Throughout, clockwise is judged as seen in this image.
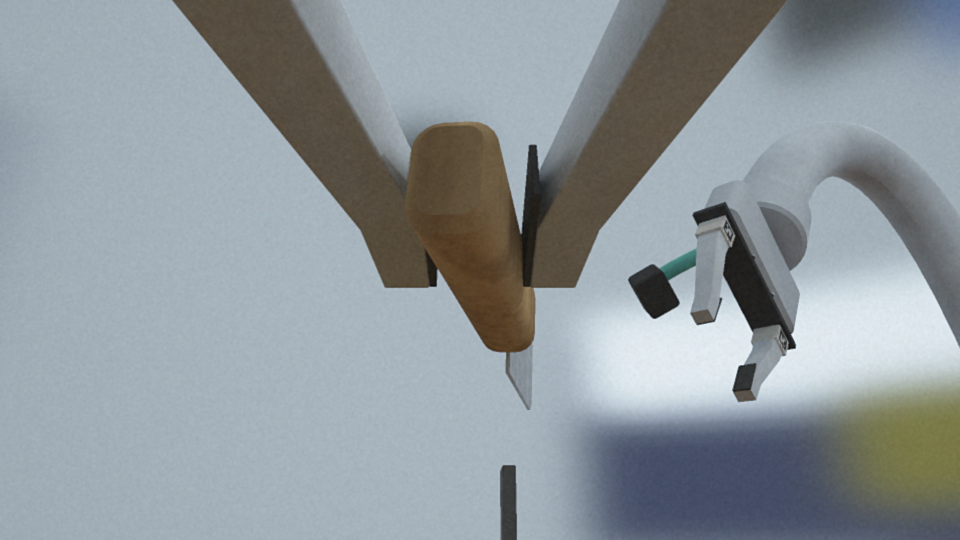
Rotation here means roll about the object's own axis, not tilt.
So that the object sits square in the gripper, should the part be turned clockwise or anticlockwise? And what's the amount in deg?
anticlockwise, 3°
